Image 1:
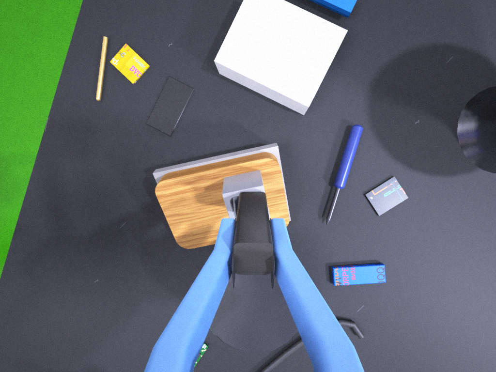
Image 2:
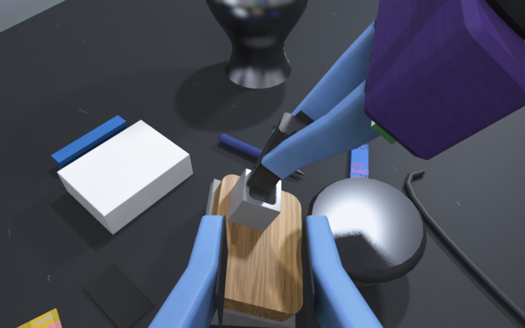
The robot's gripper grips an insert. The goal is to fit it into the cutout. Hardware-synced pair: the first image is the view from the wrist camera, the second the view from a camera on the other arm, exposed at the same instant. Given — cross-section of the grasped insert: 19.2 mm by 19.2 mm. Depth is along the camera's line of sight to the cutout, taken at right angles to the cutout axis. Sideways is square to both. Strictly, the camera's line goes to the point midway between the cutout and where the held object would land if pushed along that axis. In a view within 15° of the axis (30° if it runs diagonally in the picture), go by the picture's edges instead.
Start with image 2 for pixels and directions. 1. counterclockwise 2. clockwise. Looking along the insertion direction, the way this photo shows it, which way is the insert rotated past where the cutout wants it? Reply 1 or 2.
2

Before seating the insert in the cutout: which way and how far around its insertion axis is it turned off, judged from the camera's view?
clockwise 12°

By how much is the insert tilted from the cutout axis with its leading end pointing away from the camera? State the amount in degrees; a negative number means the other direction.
3

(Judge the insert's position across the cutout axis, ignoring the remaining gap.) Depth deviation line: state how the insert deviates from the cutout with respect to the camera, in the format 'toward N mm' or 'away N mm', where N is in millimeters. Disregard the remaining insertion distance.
away 2.7 mm

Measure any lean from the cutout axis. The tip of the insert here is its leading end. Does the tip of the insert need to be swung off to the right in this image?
No.

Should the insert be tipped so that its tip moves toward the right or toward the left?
Its tip should move toward the left.

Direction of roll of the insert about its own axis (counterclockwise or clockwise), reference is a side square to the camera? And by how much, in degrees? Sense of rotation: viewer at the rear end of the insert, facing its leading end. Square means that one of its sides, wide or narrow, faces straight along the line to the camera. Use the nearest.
counterclockwise, 9°
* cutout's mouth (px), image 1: (247, 207)
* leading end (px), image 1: (252, 204)
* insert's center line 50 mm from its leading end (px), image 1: (253, 245)
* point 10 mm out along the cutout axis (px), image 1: (247, 215)
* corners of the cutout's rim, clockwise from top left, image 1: (229, 198), (258, 192), (263, 216), (236, 222)
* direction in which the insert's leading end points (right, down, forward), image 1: [0.00, -0.38, 0.92]
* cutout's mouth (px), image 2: (263, 189)
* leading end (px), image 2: (260, 181)
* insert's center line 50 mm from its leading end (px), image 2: (288, 138)
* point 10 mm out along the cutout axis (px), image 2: (269, 182)
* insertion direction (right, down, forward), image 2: [-0.43, 0.59, 0.68]
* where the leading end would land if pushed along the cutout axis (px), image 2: (259, 183)
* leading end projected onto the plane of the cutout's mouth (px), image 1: (252, 202)
